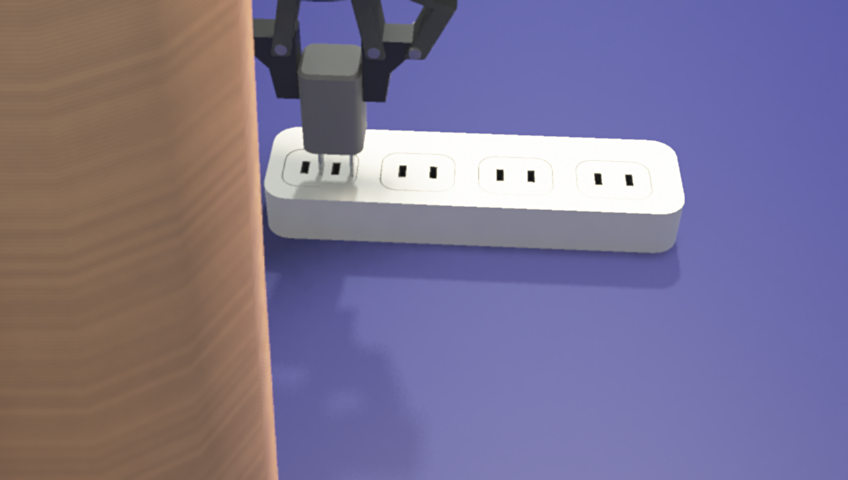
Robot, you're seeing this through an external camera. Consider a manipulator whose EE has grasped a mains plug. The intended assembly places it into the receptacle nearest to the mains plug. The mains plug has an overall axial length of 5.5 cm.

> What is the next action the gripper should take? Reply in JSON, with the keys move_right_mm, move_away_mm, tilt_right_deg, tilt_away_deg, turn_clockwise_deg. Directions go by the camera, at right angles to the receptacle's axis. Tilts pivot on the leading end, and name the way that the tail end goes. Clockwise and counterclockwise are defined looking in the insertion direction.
{"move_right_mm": -6.7, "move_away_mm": 3.3, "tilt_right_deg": 0, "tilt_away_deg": 0, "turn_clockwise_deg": 0}
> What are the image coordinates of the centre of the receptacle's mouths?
(320, 168)
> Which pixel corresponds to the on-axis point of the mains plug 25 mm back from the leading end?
(334, 122)
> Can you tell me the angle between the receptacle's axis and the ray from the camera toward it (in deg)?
51
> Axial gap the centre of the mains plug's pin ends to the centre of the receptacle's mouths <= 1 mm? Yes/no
Yes
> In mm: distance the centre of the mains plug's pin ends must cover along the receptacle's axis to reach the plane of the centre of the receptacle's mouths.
0.2 mm
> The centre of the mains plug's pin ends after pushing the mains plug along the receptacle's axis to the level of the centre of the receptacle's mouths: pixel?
(337, 172)
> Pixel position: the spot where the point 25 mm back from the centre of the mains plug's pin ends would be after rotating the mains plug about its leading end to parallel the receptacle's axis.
(334, 122)
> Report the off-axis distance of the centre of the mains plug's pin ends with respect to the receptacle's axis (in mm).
7.5
